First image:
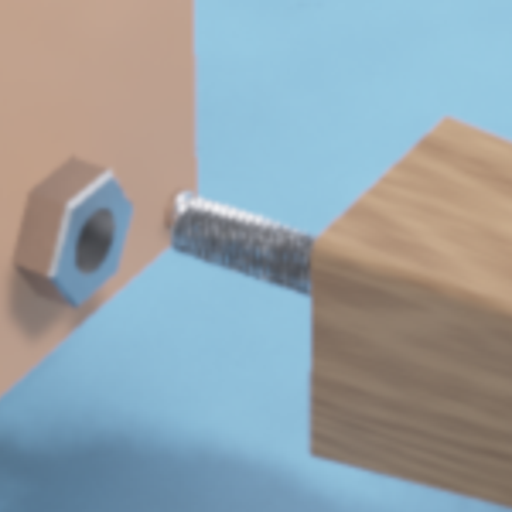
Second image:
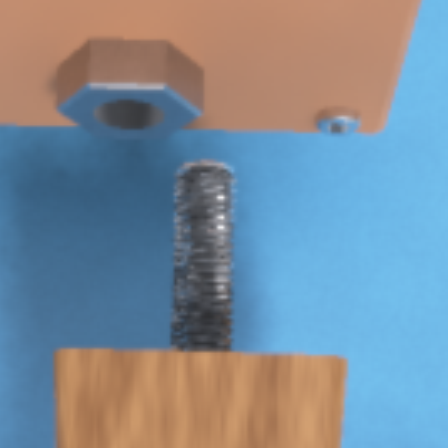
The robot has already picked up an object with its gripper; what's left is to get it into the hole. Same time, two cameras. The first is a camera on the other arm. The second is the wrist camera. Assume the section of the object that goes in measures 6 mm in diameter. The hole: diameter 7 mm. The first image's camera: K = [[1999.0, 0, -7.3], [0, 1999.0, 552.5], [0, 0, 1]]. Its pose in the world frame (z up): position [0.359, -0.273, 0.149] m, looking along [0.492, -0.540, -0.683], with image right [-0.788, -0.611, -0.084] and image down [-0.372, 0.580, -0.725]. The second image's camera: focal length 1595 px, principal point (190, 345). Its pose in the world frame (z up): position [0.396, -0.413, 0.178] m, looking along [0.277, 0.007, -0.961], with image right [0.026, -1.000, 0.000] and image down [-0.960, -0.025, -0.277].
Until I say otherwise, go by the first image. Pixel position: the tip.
(185, 224)
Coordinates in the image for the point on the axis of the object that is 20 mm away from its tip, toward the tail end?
(359, 281)
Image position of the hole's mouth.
(95, 241)
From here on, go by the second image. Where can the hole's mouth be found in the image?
(129, 115)
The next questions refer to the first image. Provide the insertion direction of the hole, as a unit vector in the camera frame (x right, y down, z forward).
[-0.79, -0.37, 0.49]
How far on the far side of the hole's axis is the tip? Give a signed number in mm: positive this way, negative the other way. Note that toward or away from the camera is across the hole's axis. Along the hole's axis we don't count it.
+6.1
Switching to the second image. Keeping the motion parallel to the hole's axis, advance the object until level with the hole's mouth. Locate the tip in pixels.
(206, 118)
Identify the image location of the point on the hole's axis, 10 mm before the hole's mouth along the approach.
(125, 210)
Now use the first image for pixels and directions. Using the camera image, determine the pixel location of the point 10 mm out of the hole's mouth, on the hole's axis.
(178, 271)
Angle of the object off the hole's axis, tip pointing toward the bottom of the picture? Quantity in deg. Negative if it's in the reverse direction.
+1
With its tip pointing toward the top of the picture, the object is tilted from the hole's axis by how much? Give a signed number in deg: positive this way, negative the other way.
-1
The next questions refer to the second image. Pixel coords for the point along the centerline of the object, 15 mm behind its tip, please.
(201, 318)
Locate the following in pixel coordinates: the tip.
(205, 172)
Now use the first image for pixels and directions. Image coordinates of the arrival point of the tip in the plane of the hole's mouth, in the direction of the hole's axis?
(138, 208)
